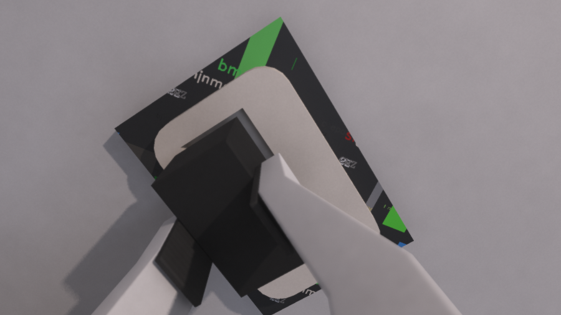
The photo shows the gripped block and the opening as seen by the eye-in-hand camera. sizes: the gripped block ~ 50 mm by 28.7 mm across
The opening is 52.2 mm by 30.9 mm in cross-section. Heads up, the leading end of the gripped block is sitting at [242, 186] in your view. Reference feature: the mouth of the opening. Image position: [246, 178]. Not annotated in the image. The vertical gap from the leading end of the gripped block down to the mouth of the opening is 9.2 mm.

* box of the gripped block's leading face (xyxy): [178, 118, 303, 247]
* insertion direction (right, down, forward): [-0.01, -0.31, 0.95]
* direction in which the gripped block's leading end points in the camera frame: [-0.01, -0.31, 0.95]
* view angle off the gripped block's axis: 24°
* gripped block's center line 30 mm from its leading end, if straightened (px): [234, 223]
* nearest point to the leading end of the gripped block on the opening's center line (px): [245, 187]
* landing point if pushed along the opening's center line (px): [244, 178]

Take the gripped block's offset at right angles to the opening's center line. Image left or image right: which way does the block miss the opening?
Image left

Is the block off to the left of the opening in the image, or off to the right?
It's off to the left.
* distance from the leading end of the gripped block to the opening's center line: 1.0 mm
